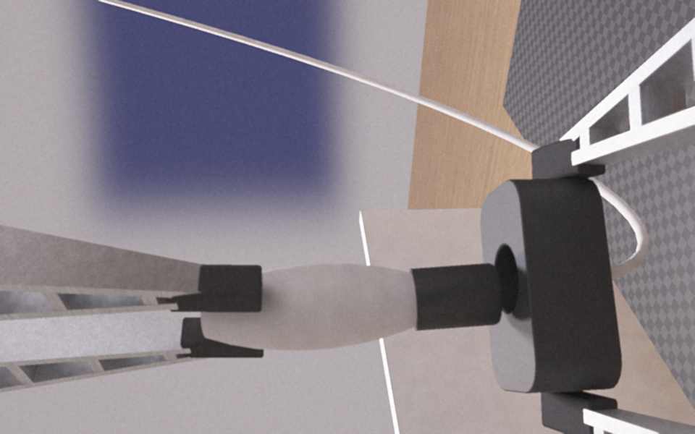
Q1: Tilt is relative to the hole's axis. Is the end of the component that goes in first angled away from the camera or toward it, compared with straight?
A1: toward
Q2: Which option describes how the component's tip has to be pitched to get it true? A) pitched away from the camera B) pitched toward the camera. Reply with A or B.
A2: A
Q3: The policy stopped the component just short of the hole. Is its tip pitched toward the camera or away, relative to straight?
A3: Its tip is pitched toward the camera.
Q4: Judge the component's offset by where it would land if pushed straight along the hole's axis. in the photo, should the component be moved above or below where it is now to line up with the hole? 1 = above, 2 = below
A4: 1
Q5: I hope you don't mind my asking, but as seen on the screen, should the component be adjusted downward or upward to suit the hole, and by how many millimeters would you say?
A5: Upward, 4 mm
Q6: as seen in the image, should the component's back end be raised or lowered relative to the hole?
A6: it should be raised.
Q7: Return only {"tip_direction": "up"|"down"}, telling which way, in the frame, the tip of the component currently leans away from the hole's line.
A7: {"tip_direction": "up"}
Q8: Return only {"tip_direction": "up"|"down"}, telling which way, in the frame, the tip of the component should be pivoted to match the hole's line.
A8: {"tip_direction": "down"}
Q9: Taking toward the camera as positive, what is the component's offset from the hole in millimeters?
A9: 1 mm
